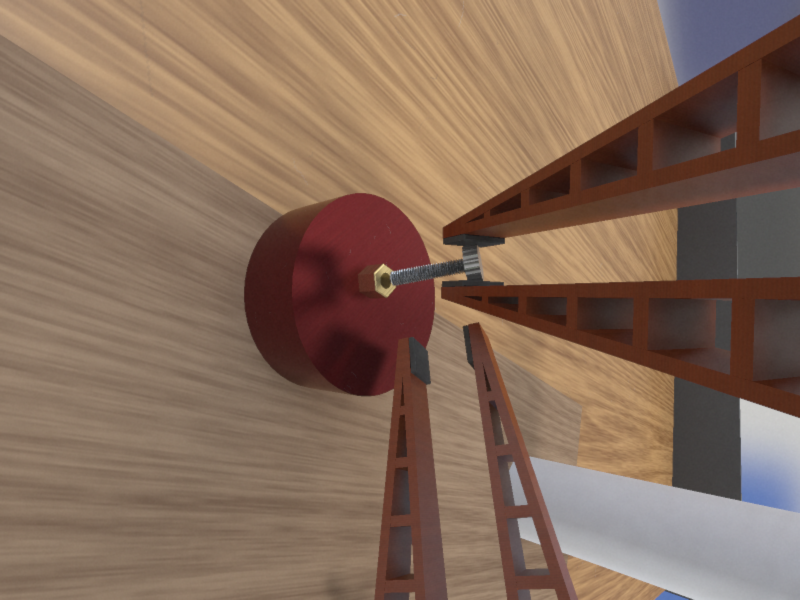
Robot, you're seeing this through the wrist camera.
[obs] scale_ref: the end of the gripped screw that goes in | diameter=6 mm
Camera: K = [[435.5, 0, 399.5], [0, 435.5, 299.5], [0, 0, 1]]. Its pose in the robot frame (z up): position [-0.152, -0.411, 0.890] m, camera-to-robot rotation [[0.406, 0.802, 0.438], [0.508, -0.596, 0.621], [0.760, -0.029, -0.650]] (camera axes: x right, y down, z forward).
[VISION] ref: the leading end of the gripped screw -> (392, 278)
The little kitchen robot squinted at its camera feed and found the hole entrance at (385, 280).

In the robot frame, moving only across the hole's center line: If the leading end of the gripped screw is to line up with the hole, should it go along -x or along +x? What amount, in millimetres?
0 mm
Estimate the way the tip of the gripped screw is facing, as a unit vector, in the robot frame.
[-0.14, -0.42, -0.90]
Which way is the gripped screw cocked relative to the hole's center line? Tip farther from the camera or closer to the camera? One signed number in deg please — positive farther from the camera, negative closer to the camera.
-25
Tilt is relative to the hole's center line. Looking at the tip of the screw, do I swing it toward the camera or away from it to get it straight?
Away
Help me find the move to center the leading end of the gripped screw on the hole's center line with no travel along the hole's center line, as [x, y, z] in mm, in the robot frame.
[0.4, -0.3, 0.0]
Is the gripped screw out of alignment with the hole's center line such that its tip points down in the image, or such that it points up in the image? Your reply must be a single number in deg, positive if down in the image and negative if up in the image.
6
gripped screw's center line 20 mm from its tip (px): (441, 269)
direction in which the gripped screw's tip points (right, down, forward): [-0.95, 0.16, 0.26]
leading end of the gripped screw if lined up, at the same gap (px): (392, 280)
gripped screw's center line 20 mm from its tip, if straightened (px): (433, 275)
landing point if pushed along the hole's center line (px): (385, 279)
